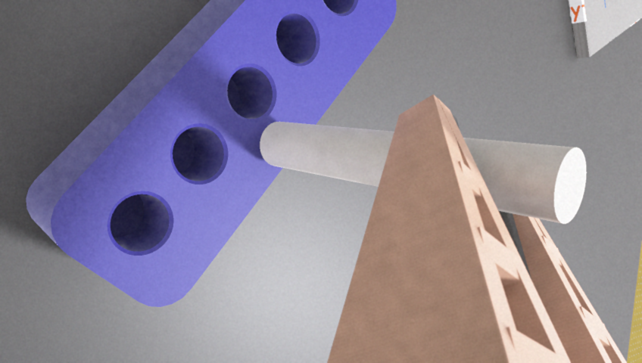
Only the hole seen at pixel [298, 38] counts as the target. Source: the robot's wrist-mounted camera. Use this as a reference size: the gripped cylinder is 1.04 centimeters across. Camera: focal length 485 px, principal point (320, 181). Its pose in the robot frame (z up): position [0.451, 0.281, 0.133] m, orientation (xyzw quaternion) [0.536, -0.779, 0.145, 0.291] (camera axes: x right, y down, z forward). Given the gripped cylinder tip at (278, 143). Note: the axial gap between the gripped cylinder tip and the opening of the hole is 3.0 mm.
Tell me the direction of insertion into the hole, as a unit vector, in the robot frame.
[0.00, 0.00, -1.00]

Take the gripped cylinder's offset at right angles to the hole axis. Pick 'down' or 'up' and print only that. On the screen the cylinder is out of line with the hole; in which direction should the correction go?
up

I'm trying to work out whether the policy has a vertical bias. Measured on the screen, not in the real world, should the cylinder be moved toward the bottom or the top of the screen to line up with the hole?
Top

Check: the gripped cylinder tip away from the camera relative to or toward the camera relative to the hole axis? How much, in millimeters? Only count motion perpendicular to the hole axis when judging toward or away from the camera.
Toward, 11.3 mm

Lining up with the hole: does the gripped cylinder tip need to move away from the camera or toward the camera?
Away

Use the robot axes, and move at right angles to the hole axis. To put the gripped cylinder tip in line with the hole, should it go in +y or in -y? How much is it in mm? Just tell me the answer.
-y, 15.7 mm

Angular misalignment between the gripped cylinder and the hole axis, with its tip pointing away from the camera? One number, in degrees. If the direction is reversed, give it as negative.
-4
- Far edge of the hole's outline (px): (317, 37)
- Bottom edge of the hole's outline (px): (301, 63)
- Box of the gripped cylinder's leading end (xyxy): [260, 121, 295, 166]
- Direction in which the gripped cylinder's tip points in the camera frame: [-0.67, -0.14, 0.73]
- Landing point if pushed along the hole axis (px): (271, 143)
